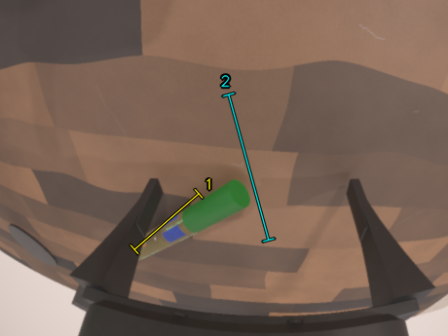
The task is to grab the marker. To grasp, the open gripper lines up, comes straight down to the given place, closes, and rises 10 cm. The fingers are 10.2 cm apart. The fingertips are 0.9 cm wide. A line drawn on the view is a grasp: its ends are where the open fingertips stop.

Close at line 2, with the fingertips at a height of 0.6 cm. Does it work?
No.
